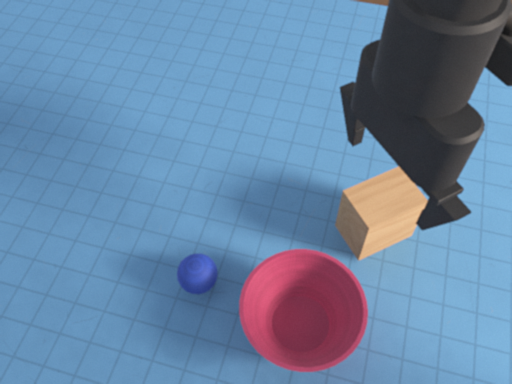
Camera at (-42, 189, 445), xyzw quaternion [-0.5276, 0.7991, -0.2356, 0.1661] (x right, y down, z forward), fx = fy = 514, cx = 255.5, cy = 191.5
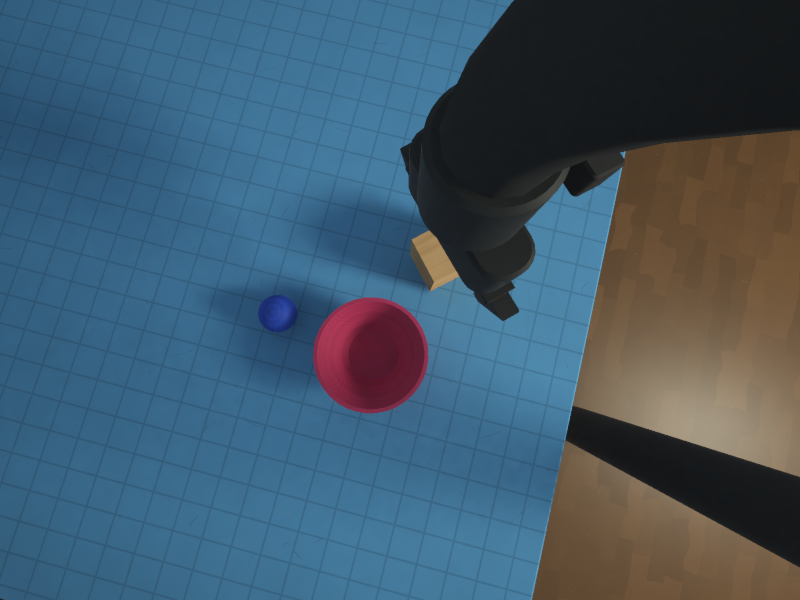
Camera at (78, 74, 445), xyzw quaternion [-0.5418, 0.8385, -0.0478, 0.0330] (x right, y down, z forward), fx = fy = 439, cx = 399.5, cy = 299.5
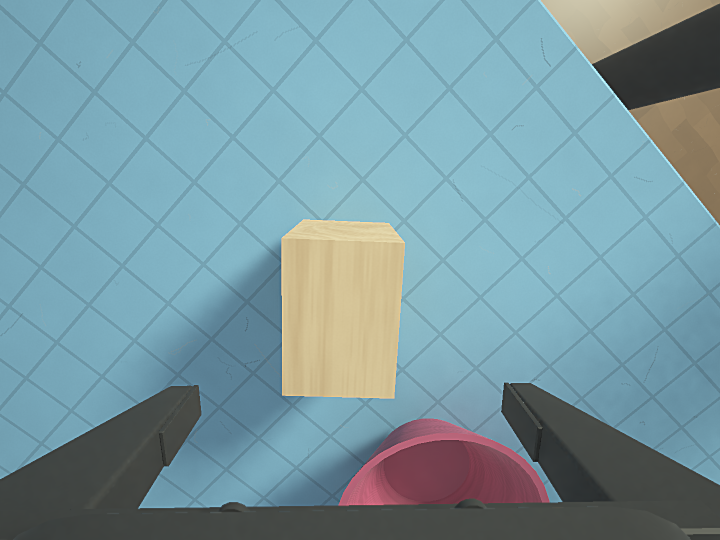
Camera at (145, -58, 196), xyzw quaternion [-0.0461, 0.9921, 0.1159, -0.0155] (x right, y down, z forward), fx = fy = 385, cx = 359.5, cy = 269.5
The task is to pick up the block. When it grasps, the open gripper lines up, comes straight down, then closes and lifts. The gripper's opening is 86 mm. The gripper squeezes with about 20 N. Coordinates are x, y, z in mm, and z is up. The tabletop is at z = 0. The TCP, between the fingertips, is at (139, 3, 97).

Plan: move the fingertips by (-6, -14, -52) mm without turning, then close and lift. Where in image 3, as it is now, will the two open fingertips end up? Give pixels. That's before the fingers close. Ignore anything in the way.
(265, 299) and (475, 298)

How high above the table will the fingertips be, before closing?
46 mm

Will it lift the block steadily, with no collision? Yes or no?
Yes

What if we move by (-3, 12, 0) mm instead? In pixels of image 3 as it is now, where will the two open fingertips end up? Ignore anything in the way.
(209, 437) and (503, 433)

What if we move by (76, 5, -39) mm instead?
(34, 338) and (264, 337)

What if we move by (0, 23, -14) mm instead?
(216, 436) and (474, 433)

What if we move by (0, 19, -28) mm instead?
(229, 402) and (464, 400)

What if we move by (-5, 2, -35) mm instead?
(251, 354) and (480, 352)

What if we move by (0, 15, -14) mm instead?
(217, 415) and (477, 413)
